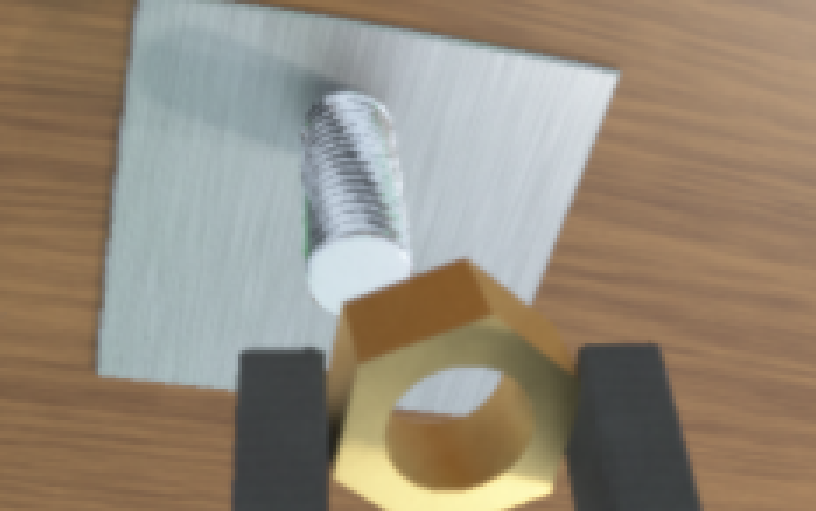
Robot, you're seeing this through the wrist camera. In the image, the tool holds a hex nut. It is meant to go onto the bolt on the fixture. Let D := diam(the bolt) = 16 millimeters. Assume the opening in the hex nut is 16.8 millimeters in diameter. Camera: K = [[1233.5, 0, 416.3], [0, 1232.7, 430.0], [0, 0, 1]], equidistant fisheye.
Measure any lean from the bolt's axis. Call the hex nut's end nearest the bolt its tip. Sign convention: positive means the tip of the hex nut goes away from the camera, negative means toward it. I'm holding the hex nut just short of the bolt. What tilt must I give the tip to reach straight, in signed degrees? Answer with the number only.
-10
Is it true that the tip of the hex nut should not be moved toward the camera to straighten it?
No
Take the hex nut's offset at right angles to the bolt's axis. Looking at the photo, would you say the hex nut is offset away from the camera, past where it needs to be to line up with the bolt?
No
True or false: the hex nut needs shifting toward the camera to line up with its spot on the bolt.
False
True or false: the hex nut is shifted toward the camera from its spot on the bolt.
True
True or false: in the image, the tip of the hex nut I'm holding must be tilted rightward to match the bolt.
True
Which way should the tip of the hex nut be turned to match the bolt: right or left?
Right
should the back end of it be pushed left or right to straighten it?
left
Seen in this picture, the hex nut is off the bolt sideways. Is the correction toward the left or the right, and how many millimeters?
Toward the left, 8.5 mm
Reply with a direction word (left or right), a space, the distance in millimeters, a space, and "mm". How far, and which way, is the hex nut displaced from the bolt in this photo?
right 8.5 mm
